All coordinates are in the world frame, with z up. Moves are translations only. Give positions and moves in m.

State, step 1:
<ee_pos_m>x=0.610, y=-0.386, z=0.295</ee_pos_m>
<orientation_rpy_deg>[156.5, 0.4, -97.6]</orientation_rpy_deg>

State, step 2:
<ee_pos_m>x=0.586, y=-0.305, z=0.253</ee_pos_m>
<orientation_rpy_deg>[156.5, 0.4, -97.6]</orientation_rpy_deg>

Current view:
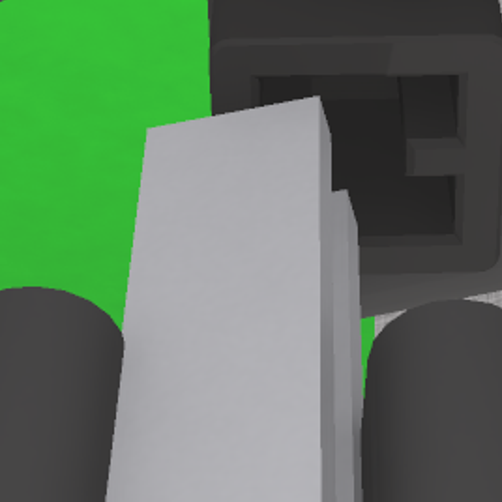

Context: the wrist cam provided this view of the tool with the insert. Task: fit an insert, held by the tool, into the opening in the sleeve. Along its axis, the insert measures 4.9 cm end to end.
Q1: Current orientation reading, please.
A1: [156.5, 0.4, -97.6]
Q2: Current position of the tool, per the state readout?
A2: x=0.586, y=-0.305, z=0.253
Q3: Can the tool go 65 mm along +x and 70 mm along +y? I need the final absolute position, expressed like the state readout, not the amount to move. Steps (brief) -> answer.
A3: Now at x=0.586, y=-0.305, z=0.253
Move by x=0.065, y=0.070, z=0.000
x: 0.586 + 0.065 = 0.651
y: -0.305 + 0.070 = -0.235
z: 0.253 + 0.000 = 0.253
Answer: x=0.651, y=-0.235, z=0.253
